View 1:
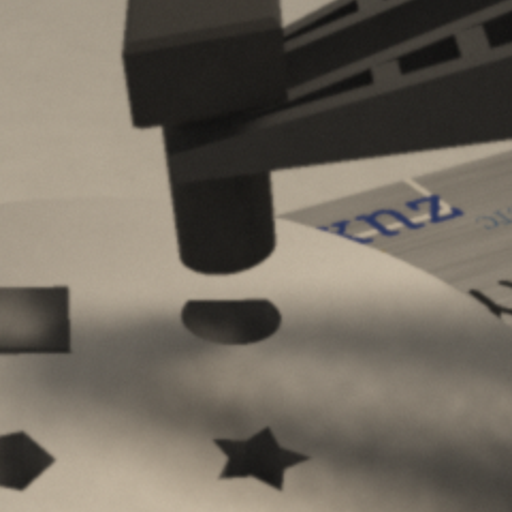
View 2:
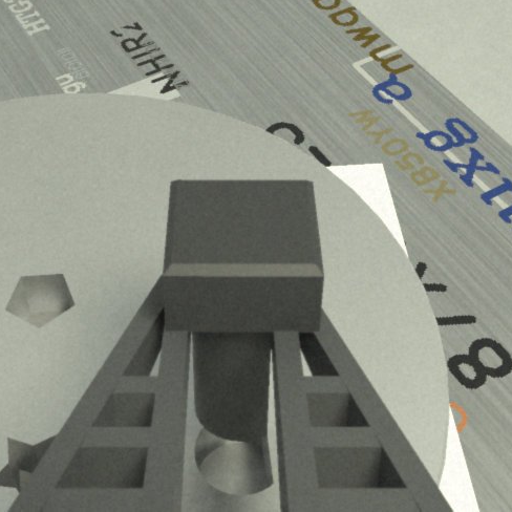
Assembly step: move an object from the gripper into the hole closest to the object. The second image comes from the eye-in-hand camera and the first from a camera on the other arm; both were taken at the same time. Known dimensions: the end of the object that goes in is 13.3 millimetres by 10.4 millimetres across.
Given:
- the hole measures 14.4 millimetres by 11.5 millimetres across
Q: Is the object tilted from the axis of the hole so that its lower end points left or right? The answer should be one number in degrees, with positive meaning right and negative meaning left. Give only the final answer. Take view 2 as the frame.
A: 1

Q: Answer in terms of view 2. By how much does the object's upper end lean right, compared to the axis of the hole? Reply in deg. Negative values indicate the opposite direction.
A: -1

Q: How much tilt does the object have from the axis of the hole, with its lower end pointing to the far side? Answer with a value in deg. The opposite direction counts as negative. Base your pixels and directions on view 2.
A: -11

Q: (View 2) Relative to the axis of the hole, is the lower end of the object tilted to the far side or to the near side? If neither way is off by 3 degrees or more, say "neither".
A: Near side

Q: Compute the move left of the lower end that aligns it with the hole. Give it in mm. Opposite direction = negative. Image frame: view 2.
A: 0

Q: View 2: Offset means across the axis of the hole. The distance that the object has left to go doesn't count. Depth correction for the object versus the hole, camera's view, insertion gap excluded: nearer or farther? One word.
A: nearer

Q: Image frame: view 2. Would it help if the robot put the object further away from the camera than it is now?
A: No

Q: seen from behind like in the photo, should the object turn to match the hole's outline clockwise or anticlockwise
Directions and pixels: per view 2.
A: anticlockwise

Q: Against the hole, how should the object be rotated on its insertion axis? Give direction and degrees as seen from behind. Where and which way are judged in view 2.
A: Anticlockwise 5°
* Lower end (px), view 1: [227, 249]
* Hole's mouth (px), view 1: [230, 316]
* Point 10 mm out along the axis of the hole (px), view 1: [237, 255]
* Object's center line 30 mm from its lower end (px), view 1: [204, 37]
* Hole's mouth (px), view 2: [241, 451]
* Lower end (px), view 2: [240, 406]
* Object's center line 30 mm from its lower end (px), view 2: [242, 247]
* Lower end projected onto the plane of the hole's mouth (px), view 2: [238, 441]
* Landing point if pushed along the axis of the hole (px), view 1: [219, 317]
